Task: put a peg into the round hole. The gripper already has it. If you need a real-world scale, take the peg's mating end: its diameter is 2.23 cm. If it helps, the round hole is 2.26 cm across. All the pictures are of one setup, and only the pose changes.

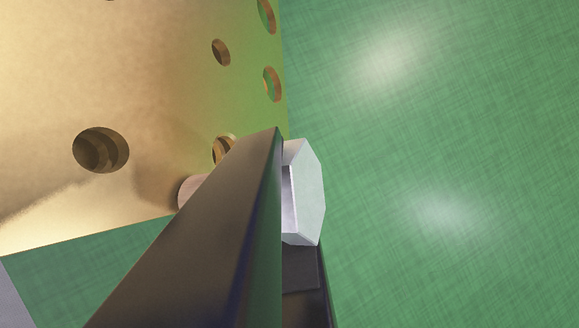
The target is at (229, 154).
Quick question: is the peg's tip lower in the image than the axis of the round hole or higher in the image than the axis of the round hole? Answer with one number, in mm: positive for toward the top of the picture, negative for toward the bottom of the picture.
-22
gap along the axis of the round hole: 3 mm

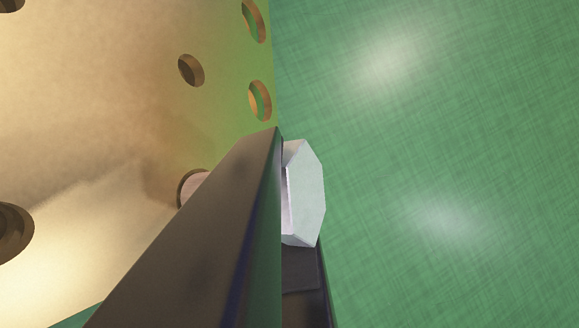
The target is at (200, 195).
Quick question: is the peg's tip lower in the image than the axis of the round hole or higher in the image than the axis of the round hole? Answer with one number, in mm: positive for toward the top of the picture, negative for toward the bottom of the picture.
0
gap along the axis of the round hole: 0 mm

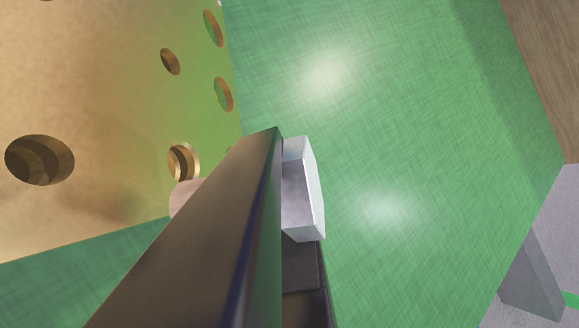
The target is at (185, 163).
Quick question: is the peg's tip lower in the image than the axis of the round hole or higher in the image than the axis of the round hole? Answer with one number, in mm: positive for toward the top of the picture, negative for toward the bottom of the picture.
-21
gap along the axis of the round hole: 19 mm

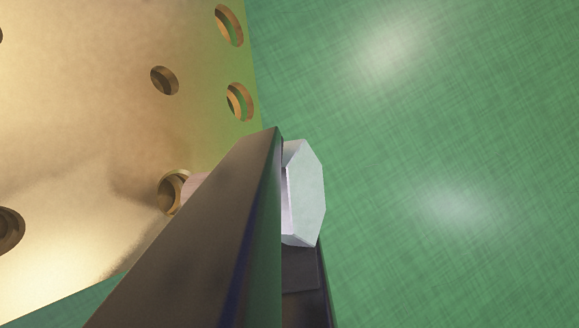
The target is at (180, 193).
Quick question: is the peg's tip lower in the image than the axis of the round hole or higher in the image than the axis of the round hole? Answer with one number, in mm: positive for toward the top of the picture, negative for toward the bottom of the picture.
-2
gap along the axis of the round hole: 18 mm

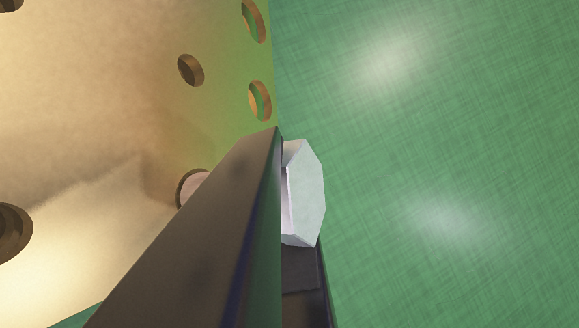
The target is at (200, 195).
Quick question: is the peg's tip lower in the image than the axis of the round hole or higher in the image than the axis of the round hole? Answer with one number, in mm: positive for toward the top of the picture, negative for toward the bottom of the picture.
0
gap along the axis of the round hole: 0 mm

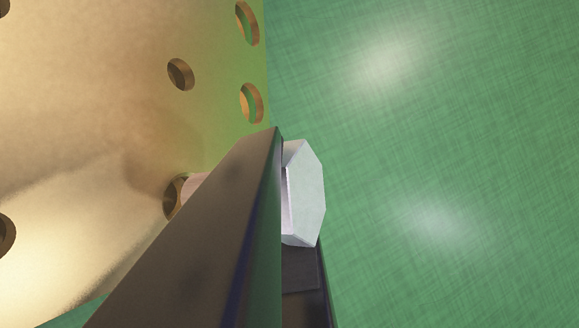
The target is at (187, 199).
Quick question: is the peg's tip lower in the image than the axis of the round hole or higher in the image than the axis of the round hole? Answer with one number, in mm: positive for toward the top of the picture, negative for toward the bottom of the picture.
+2
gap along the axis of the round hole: 7 mm

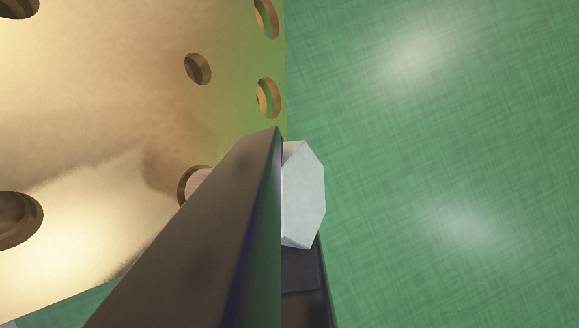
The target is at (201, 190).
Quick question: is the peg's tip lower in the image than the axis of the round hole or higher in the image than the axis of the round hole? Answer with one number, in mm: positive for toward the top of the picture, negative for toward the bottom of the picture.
0
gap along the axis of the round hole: 3 mm

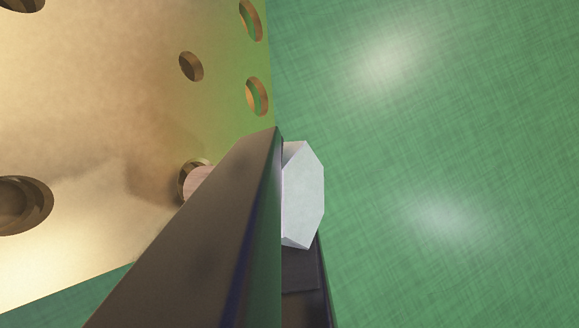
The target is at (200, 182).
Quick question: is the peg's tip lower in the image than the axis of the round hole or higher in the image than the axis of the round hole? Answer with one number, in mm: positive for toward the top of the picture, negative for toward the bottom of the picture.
-3
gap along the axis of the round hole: 6 mm
